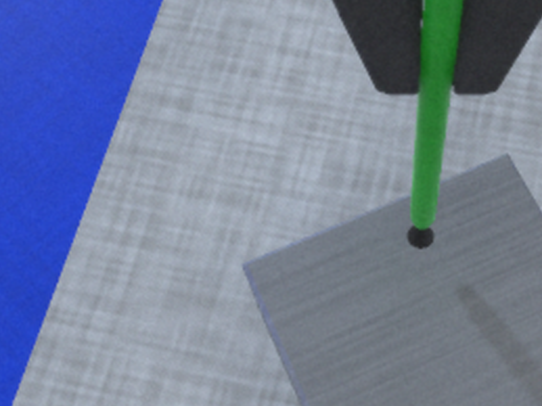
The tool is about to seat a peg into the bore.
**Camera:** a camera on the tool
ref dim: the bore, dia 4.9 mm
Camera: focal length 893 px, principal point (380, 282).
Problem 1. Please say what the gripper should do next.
It's lined up and straight, so guide it straight in.
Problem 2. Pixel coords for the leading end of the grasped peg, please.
(422, 221)
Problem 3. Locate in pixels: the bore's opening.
(420, 236)
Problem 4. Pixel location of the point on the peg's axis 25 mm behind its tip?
(429, 149)
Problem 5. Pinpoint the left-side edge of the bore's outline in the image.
(407, 234)
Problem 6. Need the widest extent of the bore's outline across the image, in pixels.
27 px
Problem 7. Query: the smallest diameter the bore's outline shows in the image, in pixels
25 px
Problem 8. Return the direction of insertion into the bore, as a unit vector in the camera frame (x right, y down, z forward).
[0.00, 0.36, 0.93]
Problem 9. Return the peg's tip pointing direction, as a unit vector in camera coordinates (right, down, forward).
[0.00, 0.36, 0.93]
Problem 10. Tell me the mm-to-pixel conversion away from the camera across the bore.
5.1
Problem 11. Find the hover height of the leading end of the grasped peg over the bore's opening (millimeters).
6.1 mm
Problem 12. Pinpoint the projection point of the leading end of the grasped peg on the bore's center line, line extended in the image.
(422, 221)
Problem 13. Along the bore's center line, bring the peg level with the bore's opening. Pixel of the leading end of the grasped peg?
(420, 236)
